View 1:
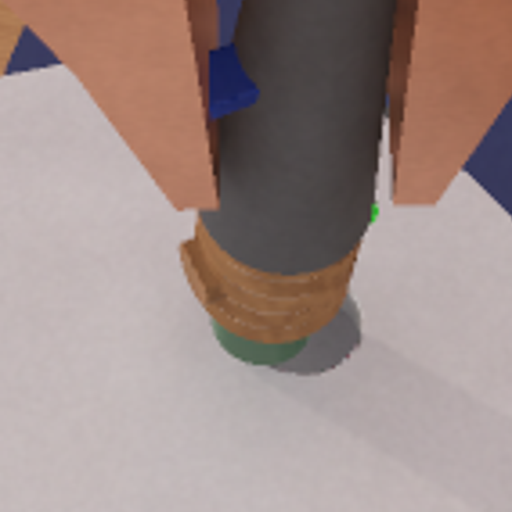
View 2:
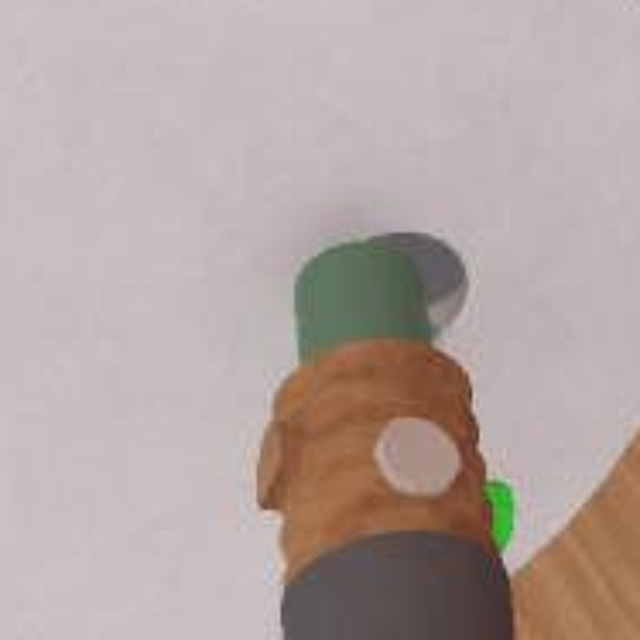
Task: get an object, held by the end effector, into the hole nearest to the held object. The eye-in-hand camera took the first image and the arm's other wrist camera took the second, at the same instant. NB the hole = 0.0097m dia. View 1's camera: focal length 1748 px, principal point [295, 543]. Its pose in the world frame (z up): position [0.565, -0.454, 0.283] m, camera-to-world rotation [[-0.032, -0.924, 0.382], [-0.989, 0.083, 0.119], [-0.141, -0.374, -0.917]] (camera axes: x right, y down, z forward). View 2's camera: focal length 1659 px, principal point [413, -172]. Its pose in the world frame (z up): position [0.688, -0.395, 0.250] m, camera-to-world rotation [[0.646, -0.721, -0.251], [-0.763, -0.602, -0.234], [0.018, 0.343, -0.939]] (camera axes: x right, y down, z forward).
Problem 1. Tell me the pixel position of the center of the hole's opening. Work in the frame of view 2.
[398, 296]
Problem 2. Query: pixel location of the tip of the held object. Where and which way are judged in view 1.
[261, 320]
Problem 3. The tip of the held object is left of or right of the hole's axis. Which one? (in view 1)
left
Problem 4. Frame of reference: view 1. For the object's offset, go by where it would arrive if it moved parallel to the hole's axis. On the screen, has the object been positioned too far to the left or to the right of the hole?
It has been positioned too far to the left.
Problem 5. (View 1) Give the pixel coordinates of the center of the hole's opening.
[303, 322]
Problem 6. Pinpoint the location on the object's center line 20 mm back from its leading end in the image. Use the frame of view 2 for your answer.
[391, 563]
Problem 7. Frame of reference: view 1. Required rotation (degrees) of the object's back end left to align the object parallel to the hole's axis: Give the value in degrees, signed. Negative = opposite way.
6
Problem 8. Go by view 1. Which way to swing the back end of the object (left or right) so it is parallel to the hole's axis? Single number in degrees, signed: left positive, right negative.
6
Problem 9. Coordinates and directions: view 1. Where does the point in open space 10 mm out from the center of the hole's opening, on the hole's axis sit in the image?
[302, 252]
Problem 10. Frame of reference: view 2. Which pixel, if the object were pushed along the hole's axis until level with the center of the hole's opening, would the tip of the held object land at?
[356, 275]
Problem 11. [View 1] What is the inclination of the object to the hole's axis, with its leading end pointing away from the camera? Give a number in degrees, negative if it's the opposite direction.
10
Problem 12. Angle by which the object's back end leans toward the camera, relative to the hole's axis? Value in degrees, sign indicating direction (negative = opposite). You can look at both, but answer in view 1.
10
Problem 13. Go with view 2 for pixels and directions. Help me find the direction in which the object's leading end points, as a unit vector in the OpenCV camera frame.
[-0.12, -0.55, 0.83]
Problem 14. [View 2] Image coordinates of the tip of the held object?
[357, 284]
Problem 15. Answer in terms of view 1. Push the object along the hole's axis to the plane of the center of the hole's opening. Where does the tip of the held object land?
[262, 326]
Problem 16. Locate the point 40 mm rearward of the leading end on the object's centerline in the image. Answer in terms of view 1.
[310, 55]
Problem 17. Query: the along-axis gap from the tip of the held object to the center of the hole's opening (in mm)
0.9 mm
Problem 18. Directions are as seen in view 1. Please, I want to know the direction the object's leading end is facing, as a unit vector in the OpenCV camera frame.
[-0.09, 0.28, 0.96]
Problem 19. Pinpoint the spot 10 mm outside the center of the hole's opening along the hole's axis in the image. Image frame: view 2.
[421, 399]
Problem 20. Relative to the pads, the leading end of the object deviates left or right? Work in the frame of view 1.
left
